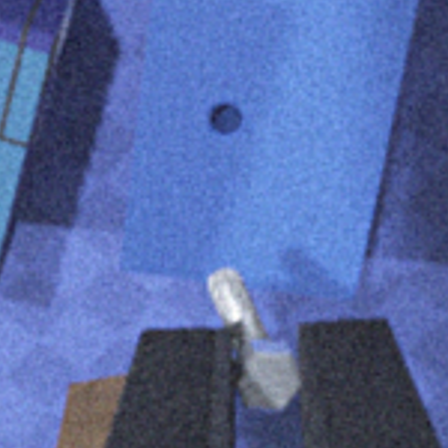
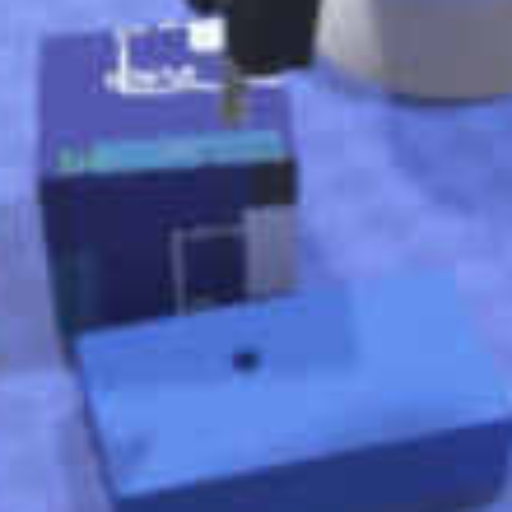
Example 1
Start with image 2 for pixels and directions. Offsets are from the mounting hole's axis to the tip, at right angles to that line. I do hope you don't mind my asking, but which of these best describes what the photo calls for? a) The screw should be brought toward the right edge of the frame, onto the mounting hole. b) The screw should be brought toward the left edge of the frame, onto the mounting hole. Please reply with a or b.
a

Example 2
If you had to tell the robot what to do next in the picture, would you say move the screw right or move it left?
I'd say move it right.

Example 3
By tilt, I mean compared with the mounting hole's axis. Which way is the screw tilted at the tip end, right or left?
Left

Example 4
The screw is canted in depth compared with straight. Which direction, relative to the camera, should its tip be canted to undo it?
Toward the camera

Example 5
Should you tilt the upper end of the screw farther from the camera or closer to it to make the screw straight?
farther

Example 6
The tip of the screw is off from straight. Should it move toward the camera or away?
toward
